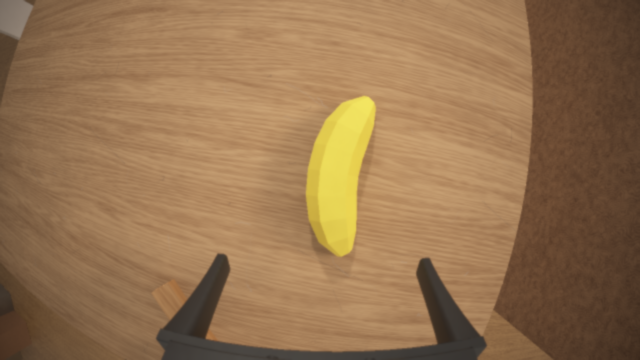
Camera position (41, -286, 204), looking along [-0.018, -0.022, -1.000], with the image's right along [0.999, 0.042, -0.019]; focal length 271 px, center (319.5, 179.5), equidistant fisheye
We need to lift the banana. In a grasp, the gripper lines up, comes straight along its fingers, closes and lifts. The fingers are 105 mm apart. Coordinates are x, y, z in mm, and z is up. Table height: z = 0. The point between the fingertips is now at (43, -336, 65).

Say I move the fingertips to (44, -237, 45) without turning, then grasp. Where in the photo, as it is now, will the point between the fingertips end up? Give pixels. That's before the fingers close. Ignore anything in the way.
(332, 93)

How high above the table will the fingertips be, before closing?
45 mm

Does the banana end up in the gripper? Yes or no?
No

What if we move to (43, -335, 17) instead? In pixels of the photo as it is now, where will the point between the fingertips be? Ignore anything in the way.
(323, 243)

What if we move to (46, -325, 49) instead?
(330, 241)

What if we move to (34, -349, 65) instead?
(306, 290)

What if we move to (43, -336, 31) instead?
(323, 250)

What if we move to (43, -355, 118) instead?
(319, 356)

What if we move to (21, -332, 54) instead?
(285, 252)
